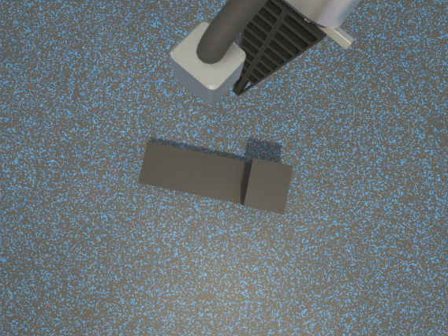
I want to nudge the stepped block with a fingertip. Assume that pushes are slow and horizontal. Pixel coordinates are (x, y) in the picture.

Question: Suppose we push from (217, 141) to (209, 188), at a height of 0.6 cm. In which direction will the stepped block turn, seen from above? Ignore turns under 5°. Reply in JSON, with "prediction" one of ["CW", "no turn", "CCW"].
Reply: {"prediction": "CCW"}
